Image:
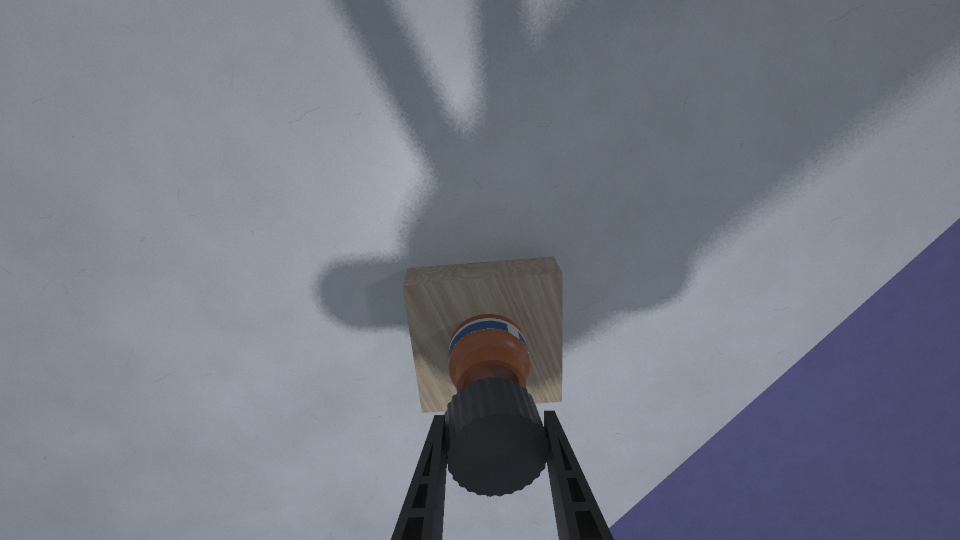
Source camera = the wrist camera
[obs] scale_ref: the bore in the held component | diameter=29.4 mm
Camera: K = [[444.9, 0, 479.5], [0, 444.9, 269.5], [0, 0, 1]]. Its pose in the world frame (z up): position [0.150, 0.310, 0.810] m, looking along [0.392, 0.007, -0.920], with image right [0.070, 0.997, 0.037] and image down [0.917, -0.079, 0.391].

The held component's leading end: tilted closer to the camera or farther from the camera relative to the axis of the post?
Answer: farther

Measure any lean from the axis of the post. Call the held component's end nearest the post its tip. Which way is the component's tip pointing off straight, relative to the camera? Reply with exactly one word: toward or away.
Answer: away

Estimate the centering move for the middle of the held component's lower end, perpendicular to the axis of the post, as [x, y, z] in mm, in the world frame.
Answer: [1.0, 1.3, 0.0]

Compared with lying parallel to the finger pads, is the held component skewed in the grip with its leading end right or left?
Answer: left

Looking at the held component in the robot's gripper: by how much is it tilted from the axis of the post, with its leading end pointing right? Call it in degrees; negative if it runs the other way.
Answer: -4.4

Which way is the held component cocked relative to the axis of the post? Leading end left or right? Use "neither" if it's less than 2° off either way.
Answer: left

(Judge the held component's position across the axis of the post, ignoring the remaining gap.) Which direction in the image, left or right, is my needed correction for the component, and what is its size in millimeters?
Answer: Right, 1.3 mm

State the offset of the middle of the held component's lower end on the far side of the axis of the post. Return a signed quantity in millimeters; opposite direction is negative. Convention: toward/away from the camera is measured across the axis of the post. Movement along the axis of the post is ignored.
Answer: -1.0

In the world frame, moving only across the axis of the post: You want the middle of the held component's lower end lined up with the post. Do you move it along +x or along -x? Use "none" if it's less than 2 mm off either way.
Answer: none

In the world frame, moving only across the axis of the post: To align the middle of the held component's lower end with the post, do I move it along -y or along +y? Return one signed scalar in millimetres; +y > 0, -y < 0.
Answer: +1.3
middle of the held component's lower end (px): (490, 416)
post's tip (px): (491, 388)
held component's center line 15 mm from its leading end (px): (496, 446)
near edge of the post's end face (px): (489, 360)
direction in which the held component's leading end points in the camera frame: [-0.11, -0.33, 0.94]

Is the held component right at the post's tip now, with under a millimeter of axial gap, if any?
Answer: no
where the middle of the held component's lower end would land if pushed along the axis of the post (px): (488, 386)
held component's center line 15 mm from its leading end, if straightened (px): (493, 448)
